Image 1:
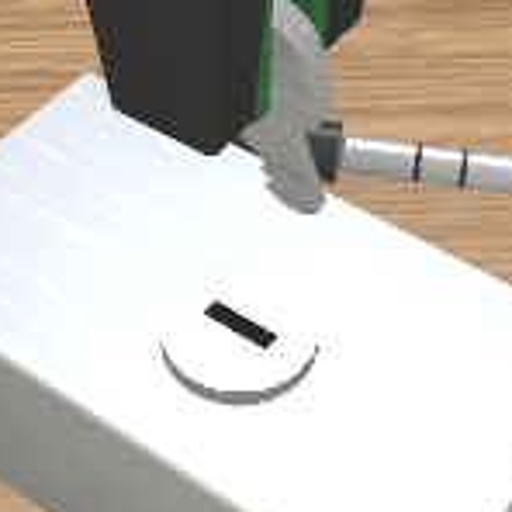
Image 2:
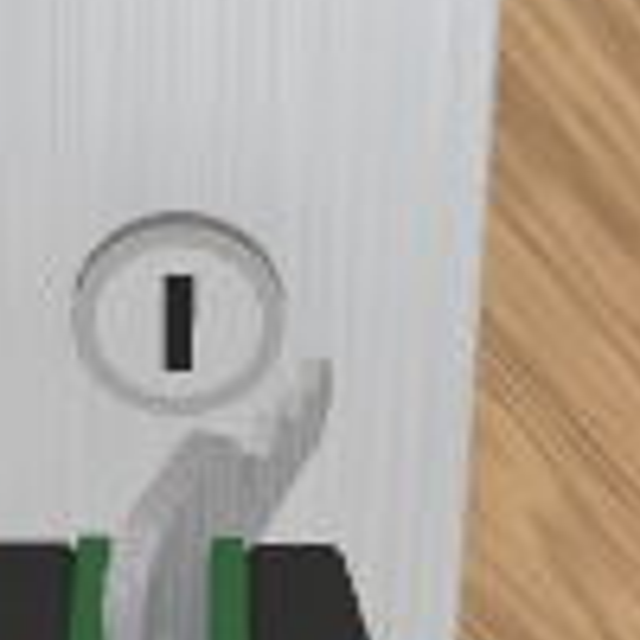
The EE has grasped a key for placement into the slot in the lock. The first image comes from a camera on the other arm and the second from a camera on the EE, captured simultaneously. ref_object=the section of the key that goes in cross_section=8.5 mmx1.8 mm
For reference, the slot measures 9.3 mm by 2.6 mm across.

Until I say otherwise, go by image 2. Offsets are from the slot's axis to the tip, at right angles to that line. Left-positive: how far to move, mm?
12 mm
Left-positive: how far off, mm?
-12 mm
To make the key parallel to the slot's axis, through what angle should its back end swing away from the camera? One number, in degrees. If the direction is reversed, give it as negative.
3
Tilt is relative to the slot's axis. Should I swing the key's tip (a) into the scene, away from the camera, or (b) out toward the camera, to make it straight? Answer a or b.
b
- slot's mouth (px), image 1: (240, 324)
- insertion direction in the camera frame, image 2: [-0.01, -0.35, 0.94]
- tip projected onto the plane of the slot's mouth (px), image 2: (316, 317)
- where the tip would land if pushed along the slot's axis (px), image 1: (292, 258)
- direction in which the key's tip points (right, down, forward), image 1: [0.15, 0.55, 0.82]
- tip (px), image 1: (296, 203)
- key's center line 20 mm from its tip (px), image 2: (244, 495)
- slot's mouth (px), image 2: (178, 322)
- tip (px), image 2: (323, 375)
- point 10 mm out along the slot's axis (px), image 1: (241, 268)
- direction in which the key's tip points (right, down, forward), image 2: [0.34, -0.30, 0.89]
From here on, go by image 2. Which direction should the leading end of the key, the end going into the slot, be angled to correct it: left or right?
left
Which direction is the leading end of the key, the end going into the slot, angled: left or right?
right
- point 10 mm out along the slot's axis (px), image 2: (178, 380)
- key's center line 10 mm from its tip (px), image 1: (280, 163)
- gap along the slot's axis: 10 mm
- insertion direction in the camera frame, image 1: [-0.06, 0.77, 0.64]
